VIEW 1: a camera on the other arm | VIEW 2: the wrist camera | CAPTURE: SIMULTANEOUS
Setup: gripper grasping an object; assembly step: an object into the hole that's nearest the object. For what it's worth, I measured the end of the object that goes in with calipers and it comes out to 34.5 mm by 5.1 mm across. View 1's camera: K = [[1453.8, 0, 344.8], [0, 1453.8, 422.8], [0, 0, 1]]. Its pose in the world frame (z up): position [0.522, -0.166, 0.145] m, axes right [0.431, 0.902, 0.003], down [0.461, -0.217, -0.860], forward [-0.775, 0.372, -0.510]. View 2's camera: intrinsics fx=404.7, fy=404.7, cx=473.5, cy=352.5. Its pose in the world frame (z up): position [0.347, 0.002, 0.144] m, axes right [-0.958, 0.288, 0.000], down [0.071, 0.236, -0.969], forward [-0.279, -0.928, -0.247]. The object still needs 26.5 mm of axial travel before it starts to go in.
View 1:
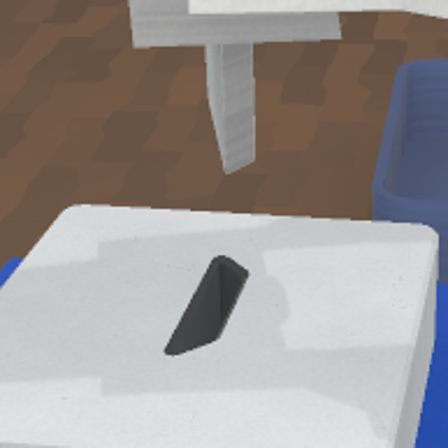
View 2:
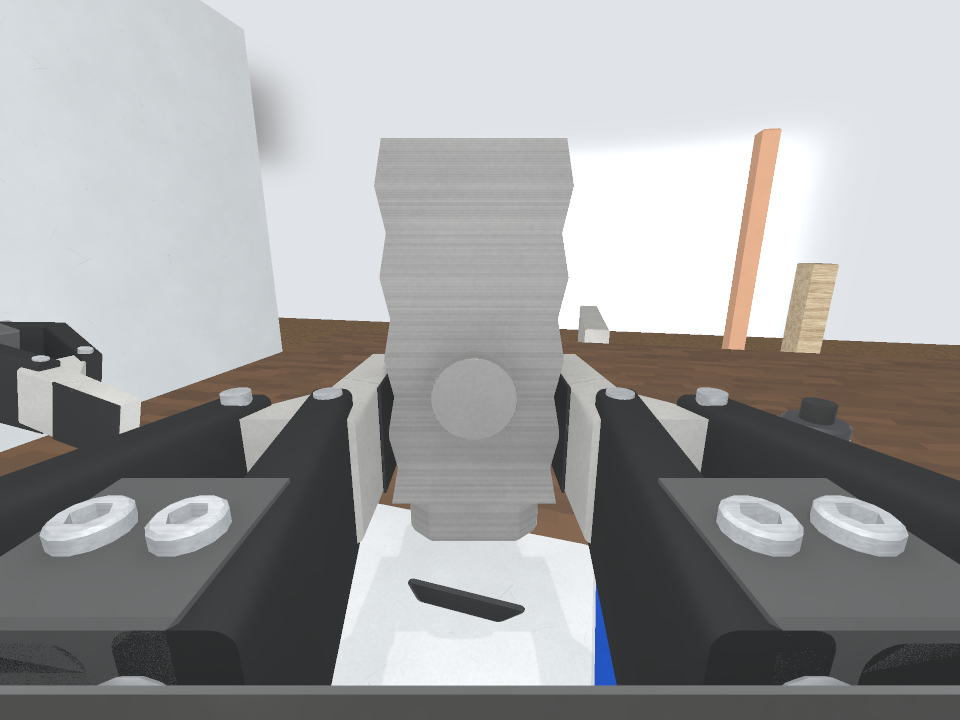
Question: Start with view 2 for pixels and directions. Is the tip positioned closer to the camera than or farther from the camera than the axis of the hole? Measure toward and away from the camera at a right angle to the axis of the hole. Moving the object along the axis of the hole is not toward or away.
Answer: closer
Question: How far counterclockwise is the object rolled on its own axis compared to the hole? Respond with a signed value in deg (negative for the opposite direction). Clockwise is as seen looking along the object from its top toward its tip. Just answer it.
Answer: 16.8
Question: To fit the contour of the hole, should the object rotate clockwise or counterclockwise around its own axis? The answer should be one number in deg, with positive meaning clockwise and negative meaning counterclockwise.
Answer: 16.8
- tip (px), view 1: (232, 135)
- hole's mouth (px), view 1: (212, 303)
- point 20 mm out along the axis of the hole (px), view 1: (207, 185)
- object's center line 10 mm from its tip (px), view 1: (229, 71)
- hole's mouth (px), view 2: (461, 601)
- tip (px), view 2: (474, 534)
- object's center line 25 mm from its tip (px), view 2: (474, 450)
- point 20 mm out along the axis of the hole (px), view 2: (461, 543)
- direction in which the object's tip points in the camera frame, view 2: [0.00, 0.97, 0.25]
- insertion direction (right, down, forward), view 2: [0.00, 0.97, 0.25]
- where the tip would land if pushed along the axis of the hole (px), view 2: (474, 614)
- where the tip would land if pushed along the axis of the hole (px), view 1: (238, 291)
